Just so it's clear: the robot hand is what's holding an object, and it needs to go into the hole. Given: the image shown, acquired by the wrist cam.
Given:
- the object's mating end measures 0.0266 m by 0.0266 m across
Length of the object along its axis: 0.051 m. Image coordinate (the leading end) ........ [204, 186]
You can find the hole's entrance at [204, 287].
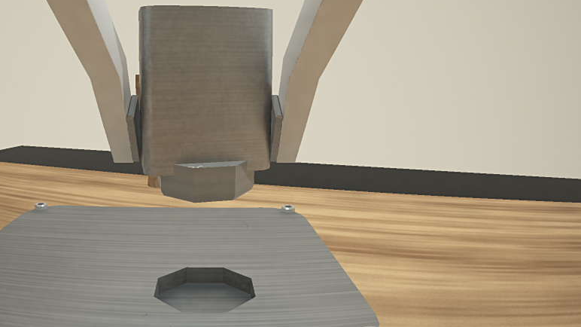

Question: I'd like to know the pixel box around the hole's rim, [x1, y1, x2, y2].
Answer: [154, 267, 254, 312]
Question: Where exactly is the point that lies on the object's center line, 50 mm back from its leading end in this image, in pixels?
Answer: [204, 12]
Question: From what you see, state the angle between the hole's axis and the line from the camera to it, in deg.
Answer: 62°
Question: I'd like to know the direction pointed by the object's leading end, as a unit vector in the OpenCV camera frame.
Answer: [0.00, 0.97, 0.24]
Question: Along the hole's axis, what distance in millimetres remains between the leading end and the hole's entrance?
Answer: 25 mm
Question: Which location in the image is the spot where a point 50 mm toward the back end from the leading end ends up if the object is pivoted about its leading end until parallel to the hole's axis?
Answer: [205, 14]
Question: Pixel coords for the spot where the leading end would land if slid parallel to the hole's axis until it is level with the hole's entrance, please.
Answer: [204, 264]
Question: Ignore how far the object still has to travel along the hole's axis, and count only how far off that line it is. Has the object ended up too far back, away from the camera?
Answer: Yes
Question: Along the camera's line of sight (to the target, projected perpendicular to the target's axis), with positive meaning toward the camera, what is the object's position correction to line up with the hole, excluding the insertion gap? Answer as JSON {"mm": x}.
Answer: {"mm": 16}
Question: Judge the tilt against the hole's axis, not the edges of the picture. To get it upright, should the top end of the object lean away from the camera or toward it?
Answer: away
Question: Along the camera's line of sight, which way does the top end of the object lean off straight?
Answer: Toward the camera
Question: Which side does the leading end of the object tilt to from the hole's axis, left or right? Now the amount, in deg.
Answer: 0°
